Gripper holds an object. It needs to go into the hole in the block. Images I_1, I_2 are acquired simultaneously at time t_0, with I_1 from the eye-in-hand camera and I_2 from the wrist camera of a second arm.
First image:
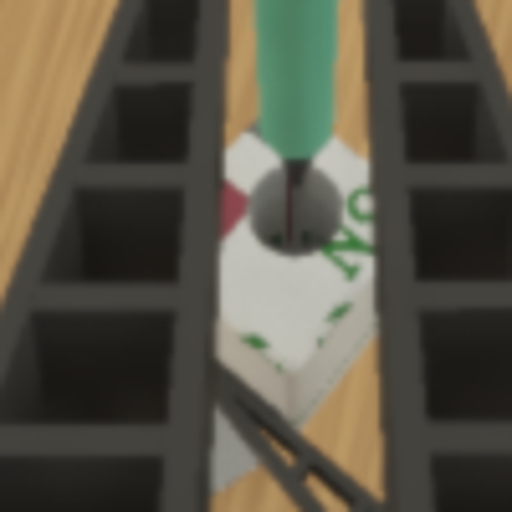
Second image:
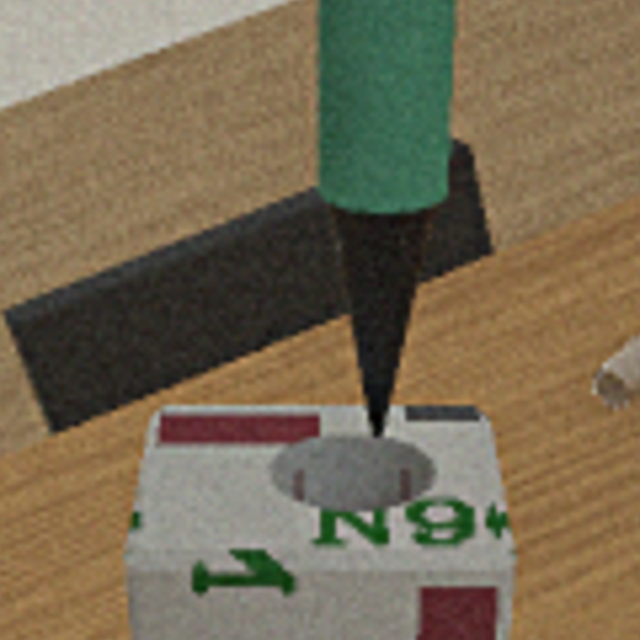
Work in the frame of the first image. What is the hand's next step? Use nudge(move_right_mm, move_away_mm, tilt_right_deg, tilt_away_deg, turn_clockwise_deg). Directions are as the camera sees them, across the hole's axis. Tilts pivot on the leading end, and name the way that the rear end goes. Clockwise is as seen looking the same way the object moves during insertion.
nudge(-0.2, -2.5, 0, 0, 0)

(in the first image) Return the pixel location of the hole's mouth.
(295, 209)

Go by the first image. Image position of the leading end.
(296, 185)

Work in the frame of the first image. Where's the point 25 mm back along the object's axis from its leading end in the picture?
(296, 112)

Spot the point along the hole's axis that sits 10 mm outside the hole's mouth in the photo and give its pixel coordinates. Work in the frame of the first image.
(295, 182)

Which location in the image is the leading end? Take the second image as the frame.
(377, 434)

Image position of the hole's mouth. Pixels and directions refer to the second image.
(353, 470)

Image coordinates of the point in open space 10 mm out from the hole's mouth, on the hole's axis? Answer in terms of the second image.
(354, 363)

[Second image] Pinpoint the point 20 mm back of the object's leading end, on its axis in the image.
(382, 206)

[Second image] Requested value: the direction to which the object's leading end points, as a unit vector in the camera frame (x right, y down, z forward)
[0.00, 0.82, 0.58]

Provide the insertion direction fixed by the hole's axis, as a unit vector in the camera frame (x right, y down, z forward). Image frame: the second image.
[0.00, 0.82, 0.58]

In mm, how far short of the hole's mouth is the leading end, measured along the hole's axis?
2.8 mm

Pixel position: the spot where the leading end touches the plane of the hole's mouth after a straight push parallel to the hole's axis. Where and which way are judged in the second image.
(376, 463)

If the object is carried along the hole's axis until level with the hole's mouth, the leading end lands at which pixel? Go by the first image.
(296, 192)
